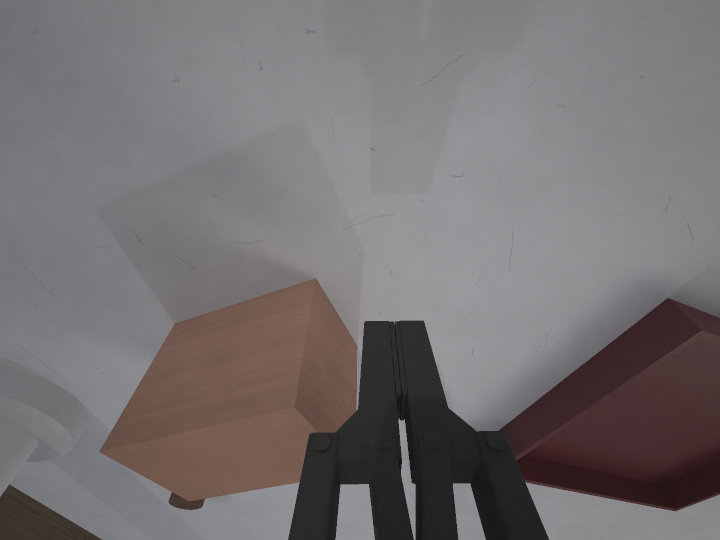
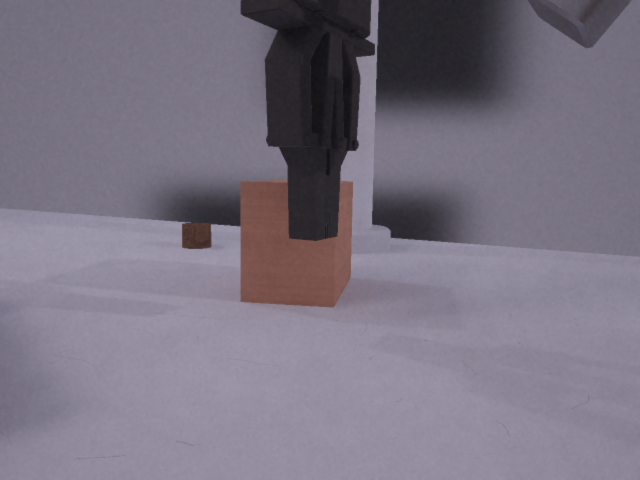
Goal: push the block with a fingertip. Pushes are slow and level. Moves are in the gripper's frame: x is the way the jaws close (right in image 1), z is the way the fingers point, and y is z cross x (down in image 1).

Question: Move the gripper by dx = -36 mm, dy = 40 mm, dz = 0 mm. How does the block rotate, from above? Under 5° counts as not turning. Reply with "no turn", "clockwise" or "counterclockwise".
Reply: clockwise
